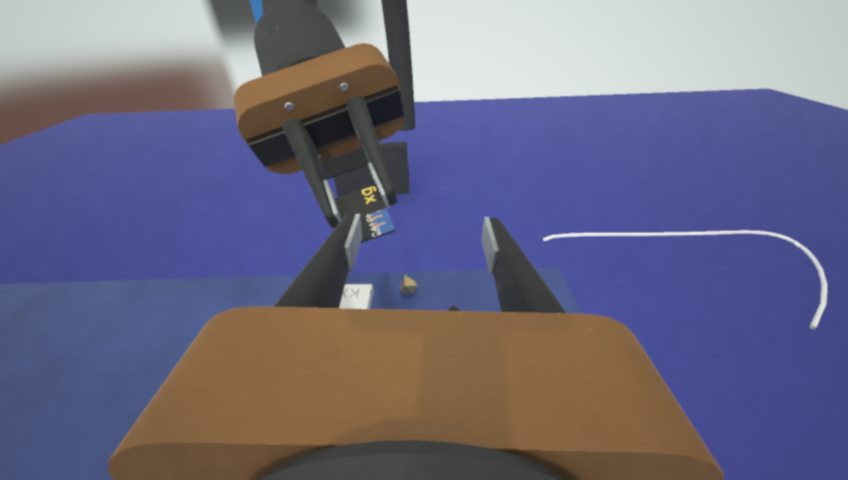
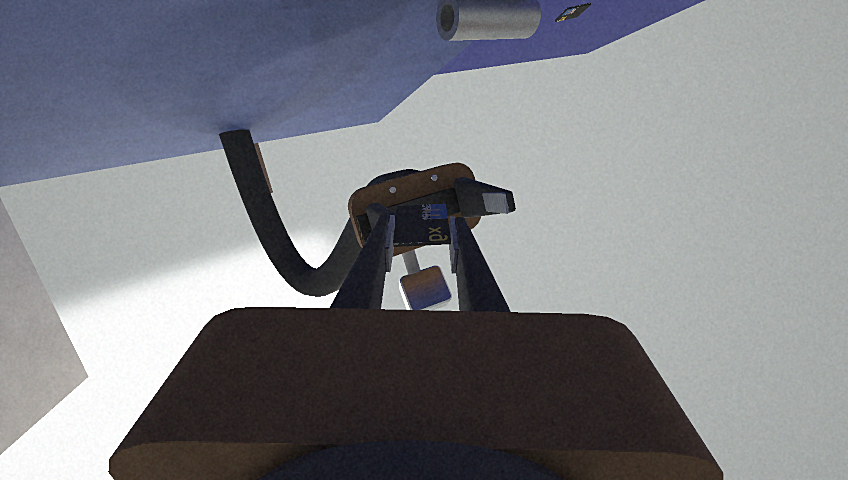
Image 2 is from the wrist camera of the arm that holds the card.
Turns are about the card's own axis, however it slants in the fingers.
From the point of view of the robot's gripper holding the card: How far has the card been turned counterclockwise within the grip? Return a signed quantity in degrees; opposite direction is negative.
+4
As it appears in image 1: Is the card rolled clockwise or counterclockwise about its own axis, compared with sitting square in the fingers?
clockwise
